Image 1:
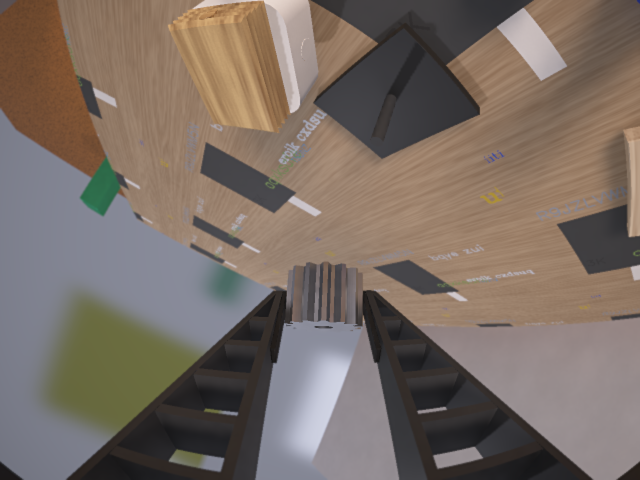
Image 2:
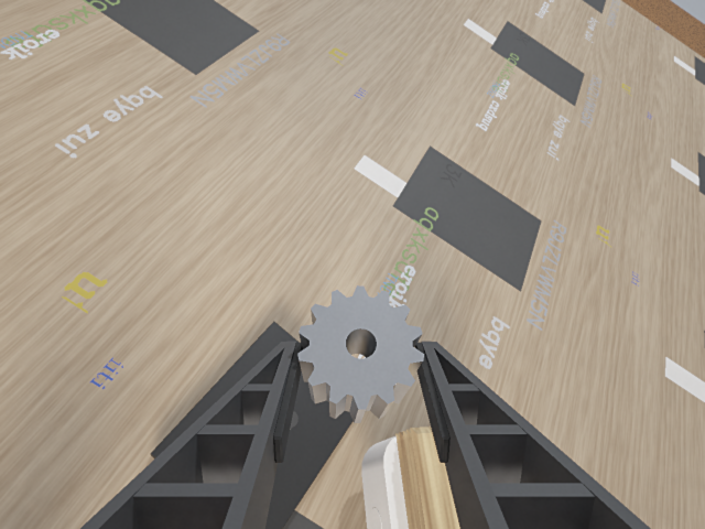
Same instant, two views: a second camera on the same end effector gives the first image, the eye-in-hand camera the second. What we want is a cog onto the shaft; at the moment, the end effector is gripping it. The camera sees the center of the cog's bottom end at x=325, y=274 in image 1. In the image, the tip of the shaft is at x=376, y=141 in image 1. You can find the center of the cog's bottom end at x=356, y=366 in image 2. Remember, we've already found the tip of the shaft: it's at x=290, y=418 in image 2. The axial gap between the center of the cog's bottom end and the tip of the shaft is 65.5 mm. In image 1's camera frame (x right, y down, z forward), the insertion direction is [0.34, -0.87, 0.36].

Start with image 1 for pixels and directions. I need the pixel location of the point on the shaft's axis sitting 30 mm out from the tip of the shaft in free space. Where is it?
x=358, y=194
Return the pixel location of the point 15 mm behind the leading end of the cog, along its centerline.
x=323, y=317
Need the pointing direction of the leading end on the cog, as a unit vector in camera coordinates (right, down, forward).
[0.04, -0.90, 0.43]
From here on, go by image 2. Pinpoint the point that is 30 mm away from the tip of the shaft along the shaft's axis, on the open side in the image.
x=312, y=399
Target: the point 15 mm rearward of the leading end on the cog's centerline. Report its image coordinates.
x=360, y=348
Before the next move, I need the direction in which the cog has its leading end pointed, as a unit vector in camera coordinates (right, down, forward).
[-0.04, 0.46, 0.89]
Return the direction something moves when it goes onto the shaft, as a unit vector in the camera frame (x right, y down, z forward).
[-0.34, 0.47, 0.81]
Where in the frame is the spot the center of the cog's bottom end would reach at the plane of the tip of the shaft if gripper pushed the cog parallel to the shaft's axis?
x=293, y=419
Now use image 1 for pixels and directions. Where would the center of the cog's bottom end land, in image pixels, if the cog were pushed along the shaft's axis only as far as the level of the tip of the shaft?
x=374, y=140
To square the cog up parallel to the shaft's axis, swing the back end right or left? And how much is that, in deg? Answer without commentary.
Left, 17.3 degrees
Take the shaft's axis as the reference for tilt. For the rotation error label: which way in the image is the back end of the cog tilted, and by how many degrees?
Right, 17.3°
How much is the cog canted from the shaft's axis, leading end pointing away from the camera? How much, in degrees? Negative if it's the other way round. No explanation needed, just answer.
4.2
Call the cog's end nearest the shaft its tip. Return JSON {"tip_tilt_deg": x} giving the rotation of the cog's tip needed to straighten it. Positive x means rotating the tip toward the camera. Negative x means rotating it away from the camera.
{"tip_tilt_deg": 4.2}
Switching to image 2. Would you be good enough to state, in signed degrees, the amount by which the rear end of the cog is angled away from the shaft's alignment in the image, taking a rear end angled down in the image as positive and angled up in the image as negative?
+2.8°
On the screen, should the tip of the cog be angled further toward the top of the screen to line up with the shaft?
No
